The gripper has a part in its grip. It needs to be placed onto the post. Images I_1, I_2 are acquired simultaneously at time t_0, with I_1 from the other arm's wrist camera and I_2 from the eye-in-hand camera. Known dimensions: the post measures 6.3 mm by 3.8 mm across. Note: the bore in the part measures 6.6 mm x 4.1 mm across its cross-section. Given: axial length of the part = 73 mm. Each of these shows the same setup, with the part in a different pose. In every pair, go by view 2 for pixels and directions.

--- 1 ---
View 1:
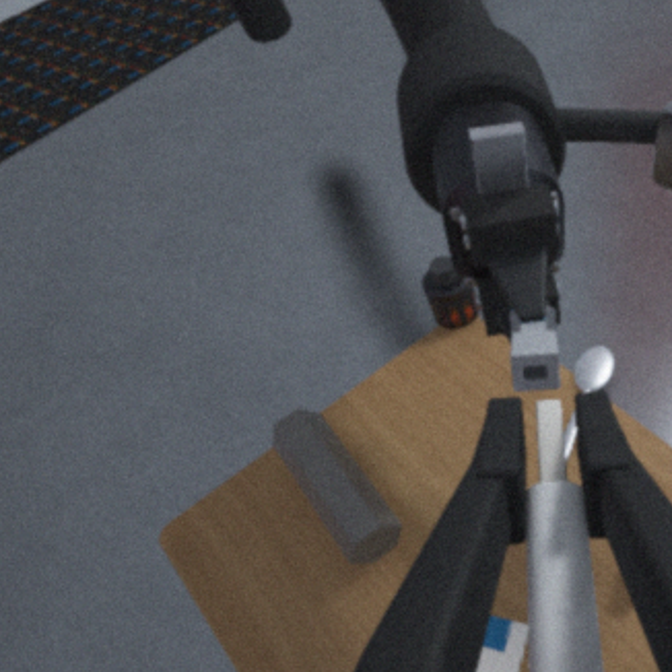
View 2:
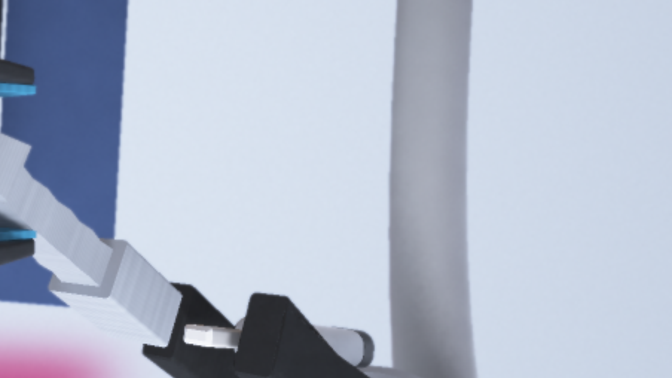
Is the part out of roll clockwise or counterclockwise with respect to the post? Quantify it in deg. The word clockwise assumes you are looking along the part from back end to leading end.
0 degrees

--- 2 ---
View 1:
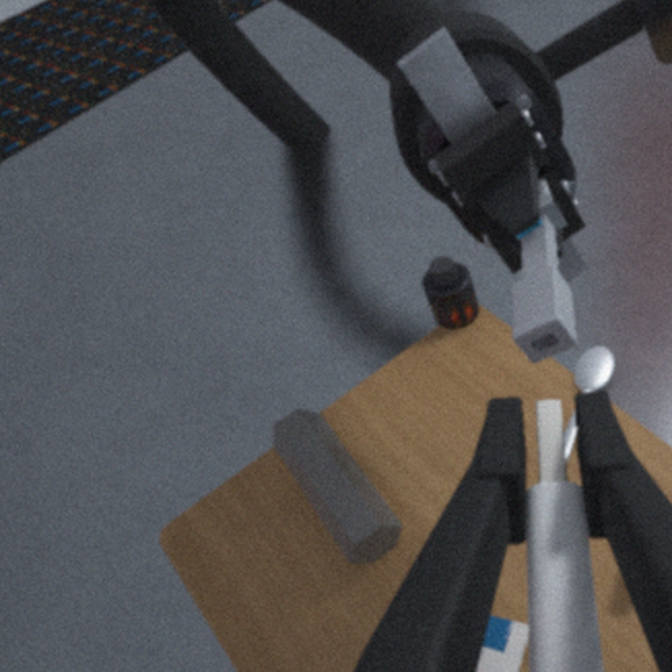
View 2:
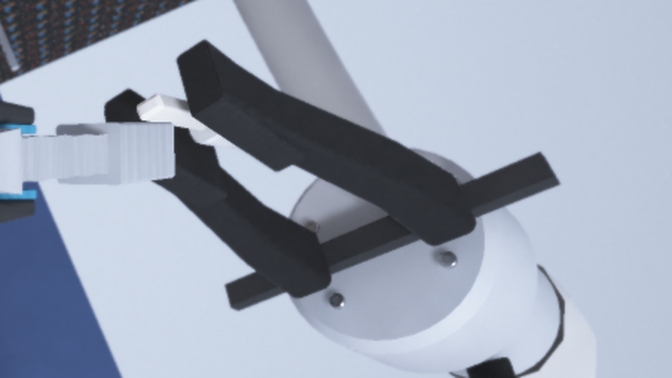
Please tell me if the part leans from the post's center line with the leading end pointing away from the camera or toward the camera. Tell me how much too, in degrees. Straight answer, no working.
away, 4 degrees
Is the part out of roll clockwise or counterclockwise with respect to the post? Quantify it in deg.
clockwise, 27 degrees

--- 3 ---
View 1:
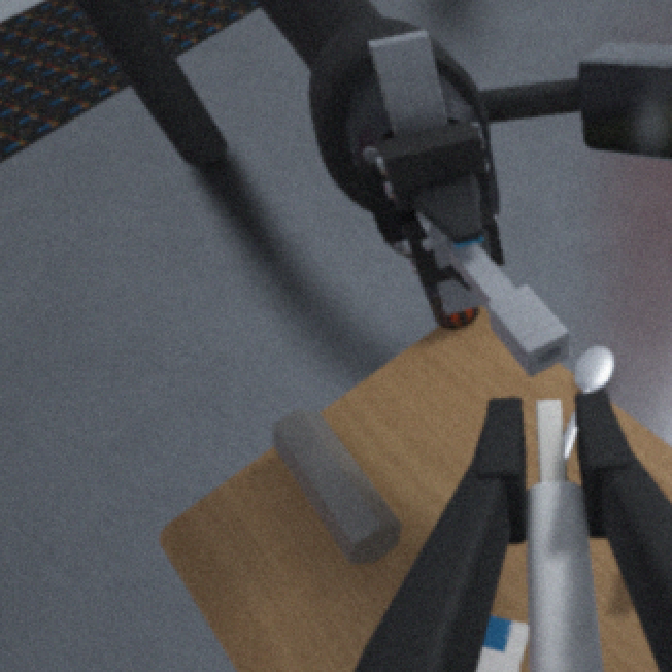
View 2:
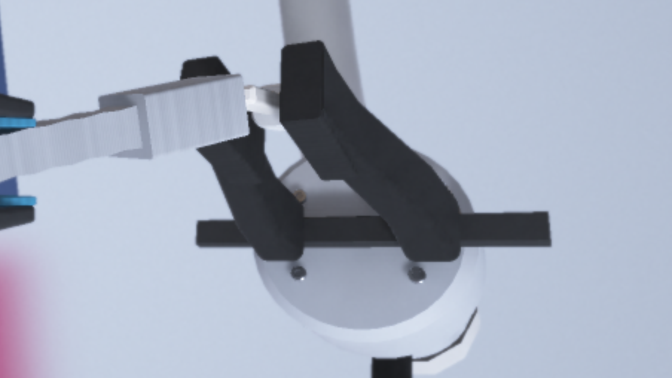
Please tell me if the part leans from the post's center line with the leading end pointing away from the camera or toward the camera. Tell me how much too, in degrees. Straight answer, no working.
toward, 25 degrees
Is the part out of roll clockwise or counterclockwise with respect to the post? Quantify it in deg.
clockwise, 4 degrees

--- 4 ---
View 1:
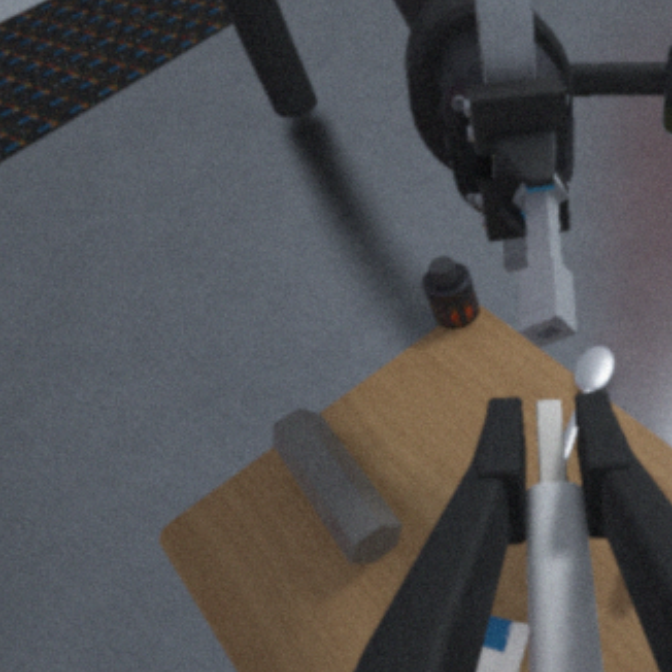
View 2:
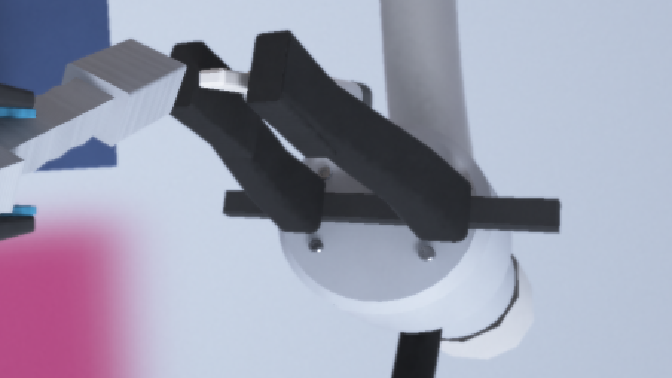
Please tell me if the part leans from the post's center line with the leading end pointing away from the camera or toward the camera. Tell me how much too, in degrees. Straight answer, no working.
away, 5 degrees
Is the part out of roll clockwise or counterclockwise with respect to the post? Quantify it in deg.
clockwise, 30 degrees

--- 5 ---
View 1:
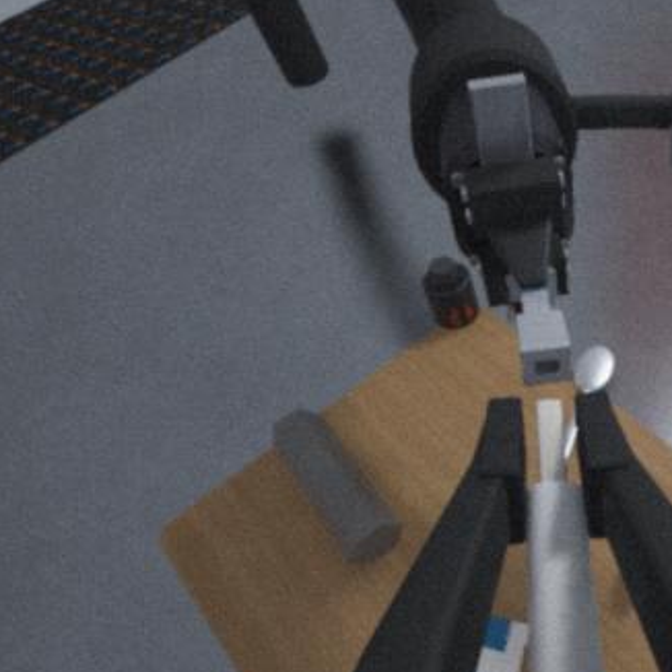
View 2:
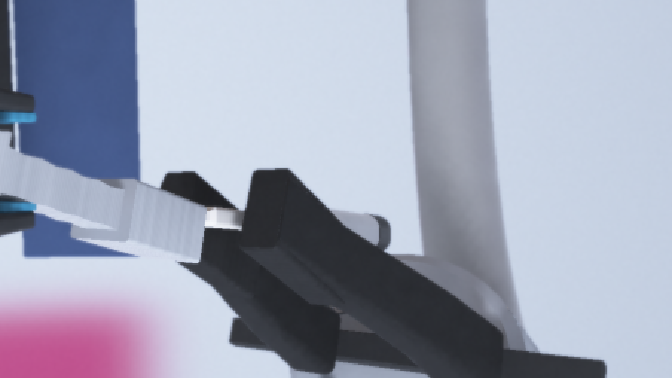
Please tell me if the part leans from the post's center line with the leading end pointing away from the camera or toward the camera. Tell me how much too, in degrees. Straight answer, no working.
toward, 4 degrees
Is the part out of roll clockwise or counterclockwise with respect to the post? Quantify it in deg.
clockwise, 2 degrees

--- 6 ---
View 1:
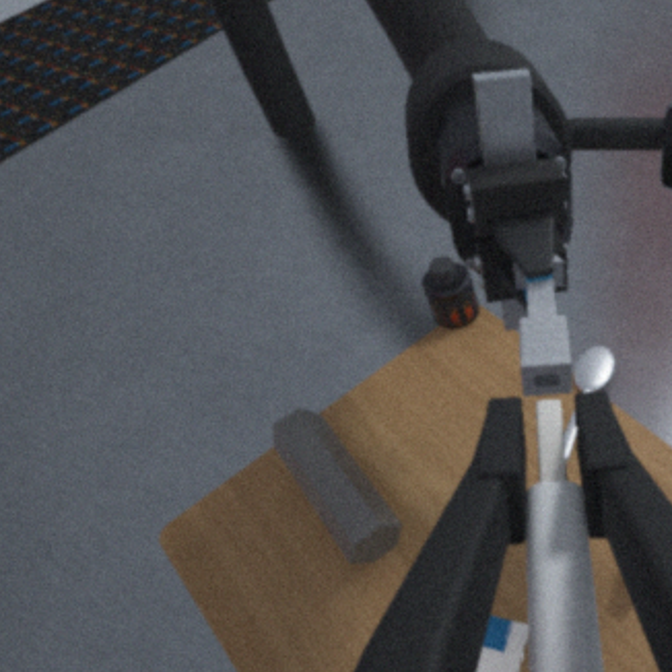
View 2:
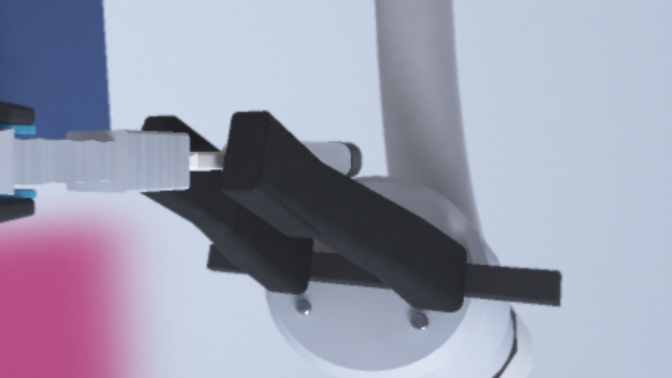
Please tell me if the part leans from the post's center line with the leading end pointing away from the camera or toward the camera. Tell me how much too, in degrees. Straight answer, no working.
0 degrees
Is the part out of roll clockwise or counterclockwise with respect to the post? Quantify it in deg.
0 degrees
